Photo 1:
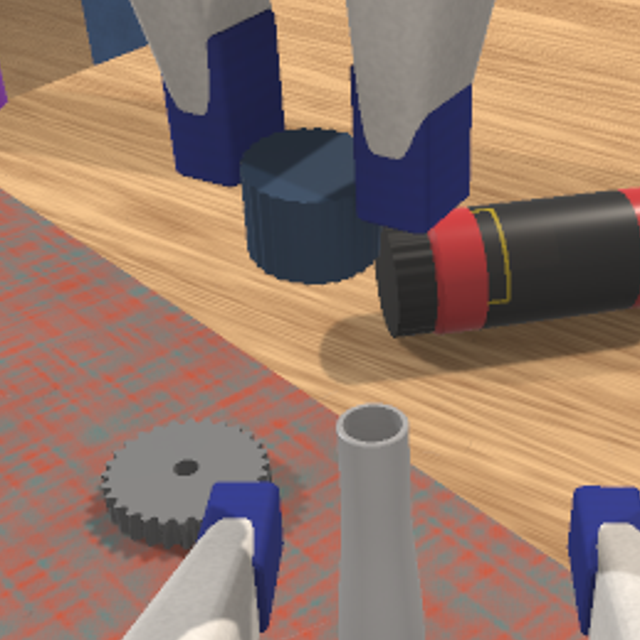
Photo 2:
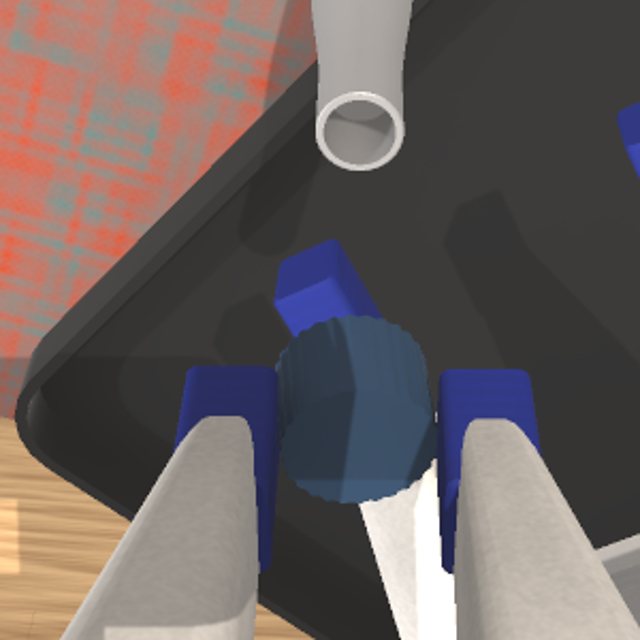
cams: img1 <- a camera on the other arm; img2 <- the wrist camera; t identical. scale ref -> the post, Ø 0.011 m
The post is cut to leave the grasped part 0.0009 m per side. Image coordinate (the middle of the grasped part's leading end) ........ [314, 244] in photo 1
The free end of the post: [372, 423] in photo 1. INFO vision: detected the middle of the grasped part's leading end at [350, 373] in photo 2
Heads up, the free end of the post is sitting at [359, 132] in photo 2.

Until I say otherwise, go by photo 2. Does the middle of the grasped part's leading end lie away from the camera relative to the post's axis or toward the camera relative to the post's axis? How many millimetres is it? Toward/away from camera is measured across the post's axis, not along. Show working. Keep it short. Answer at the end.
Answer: Photo 2: leading end at [350, 373], post at [359, 132]
Photo 1: leading end at [314, 244], post at [372, 423]
Let g be the gap along the axis, d the offset away from photo 2's camera, and s the offset to the right in photo 2
s ≈ -0.6 mm
In photo 2 it looks 25.9 mm out along the axis: 0.46 g + 0.89 d = 25.9
In photo 1 it looks 22.7 mm out along the axis: 0.79 g - 0.51 d - 0.32 s = 22.7
Solving: g = 35.4 mm, d = 10.8 mm
Answer: away, 10.8 mm
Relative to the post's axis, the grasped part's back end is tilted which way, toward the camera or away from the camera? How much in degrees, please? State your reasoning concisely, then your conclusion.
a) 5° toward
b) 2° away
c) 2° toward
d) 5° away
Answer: If it were straight, the grasped part would be seen about 37° from end-on
It's seen about 42° from end-on
Its back end leans 42 - 37 = 5° away from the camera, so its leading end points toward the camera
Answer: d
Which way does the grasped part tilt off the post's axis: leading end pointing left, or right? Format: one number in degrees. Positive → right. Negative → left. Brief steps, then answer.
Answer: Leading end at [350, 373]
10 mm back along its center line: [358, 437]
If it were straight, that would be at [349, 431]
The difference has a component of 9.4 px right
At about 9.68 px/mm, that's 9.4 / 9.68 = 1.0 mm
Its back end leans asin(1.0 / 10) = 6° that way, so its leading end points left
Answer: -6
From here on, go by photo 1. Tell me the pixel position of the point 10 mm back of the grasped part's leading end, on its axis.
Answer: [311, 174]
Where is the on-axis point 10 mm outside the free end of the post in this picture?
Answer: [370, 369]
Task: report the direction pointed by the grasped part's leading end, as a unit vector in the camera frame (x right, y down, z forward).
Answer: [-0.04, 0.70, 0.72]
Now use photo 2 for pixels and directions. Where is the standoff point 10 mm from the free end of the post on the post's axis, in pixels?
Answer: [359, 172]
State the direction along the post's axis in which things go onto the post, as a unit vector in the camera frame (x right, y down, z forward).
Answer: [0.00, -0.57, 0.82]
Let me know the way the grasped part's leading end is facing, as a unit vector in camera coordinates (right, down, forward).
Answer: [-0.09, -0.64, 0.76]
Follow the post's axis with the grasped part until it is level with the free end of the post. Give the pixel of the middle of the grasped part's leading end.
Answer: [353, 208]
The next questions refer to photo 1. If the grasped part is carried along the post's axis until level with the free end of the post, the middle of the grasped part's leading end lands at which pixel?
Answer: [330, 462]
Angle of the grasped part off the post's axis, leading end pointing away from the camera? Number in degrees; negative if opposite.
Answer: 7
